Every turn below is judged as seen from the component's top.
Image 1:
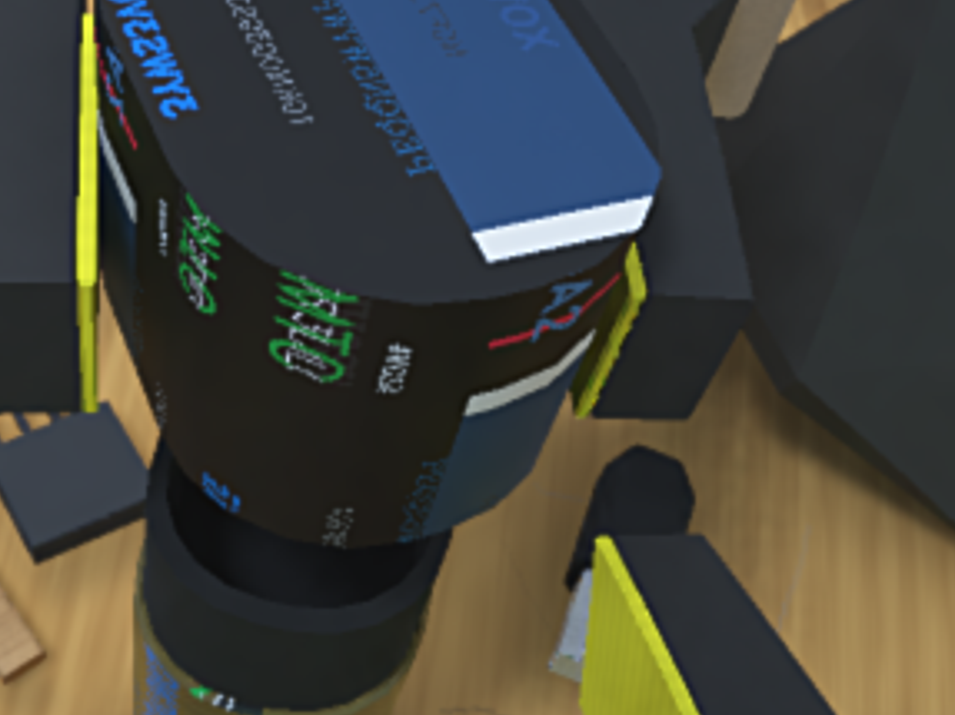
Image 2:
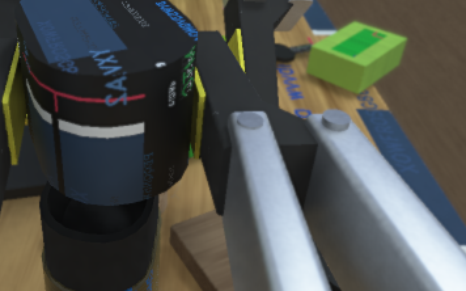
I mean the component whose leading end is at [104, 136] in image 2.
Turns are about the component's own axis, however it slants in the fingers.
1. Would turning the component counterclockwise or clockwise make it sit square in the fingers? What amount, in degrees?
Clockwise, 17 degrees
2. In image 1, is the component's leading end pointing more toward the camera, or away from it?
Away
